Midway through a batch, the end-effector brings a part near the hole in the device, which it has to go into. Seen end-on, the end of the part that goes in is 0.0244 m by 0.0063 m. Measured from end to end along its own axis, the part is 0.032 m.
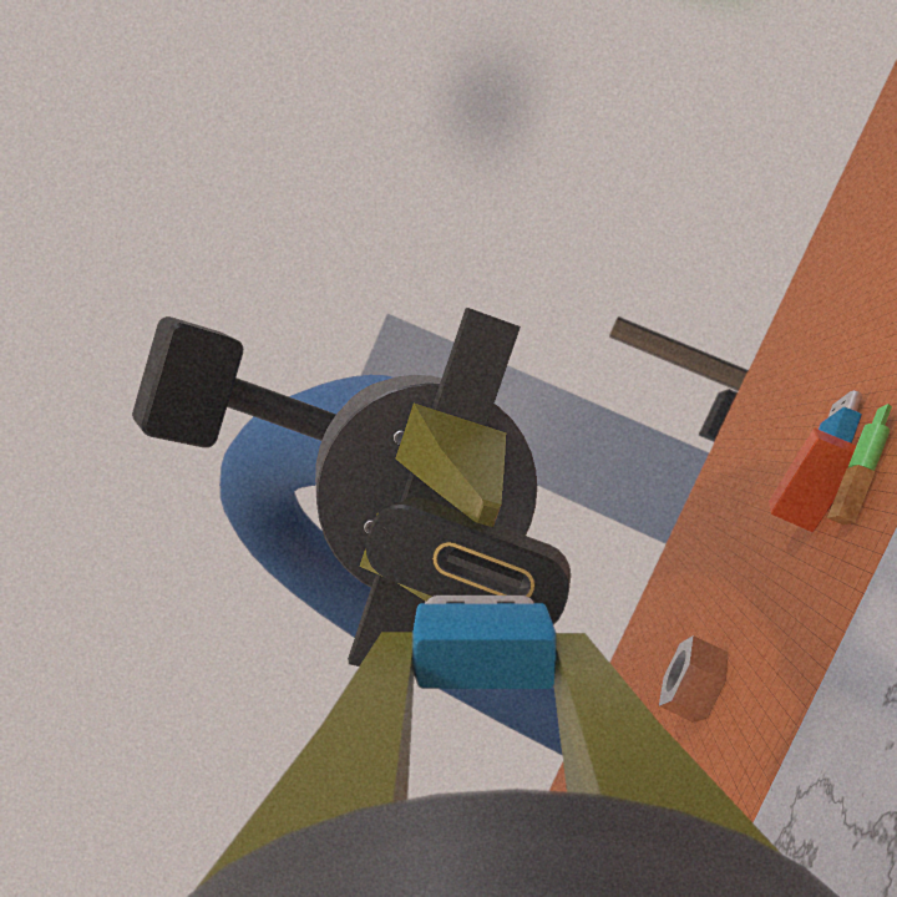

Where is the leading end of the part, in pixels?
(479, 609)
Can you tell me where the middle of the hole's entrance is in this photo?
(483, 571)
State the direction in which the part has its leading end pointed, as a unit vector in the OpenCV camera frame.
[0.00, -0.10, 1.00]
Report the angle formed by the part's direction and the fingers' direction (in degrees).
18
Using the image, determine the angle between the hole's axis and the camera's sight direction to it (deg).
14
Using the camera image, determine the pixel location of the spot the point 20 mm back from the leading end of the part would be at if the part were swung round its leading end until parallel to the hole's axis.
(464, 634)
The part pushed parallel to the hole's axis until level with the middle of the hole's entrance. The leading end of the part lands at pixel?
(493, 586)
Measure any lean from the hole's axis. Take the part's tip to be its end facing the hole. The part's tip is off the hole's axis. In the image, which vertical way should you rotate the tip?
Down
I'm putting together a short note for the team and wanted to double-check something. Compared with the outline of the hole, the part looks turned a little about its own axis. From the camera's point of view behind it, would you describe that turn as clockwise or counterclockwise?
Counterclockwise
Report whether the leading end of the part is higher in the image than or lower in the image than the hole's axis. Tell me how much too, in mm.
3.6 mm lower
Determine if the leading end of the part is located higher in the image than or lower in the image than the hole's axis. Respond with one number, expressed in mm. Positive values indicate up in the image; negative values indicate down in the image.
-3.6
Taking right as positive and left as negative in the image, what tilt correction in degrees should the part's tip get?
10°
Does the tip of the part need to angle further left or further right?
Further right
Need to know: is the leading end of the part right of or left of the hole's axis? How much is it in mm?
2.5 mm right
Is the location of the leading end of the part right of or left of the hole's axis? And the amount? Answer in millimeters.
2.5 mm right
